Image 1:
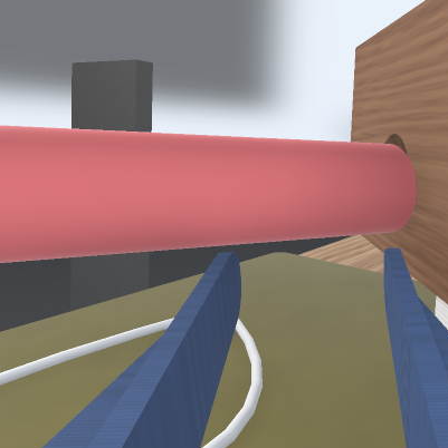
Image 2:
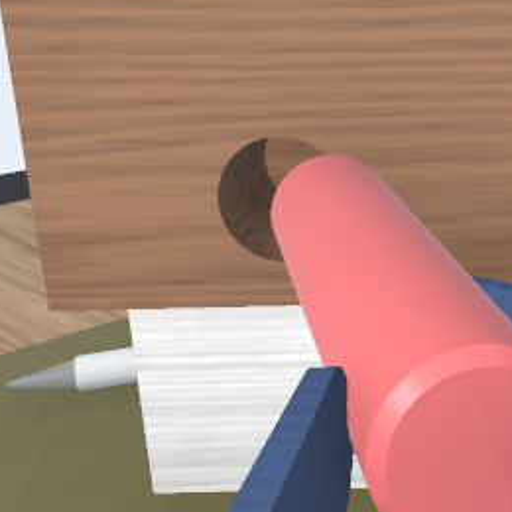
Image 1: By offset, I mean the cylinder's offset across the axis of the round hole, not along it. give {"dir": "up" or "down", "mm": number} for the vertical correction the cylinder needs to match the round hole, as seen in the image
{"dir": "up", "mm": 3}

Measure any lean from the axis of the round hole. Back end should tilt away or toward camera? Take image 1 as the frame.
away

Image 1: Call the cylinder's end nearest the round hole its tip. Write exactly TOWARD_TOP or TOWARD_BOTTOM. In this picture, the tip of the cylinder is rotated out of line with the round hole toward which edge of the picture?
TOWARD_TOP

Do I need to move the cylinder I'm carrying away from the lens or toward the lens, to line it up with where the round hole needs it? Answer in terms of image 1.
I need to move it away from the lens.

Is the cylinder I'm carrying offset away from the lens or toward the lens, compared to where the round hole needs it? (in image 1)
It's offset toward the lens.

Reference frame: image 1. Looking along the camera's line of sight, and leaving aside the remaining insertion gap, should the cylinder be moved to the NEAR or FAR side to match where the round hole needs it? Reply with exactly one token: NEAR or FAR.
FAR
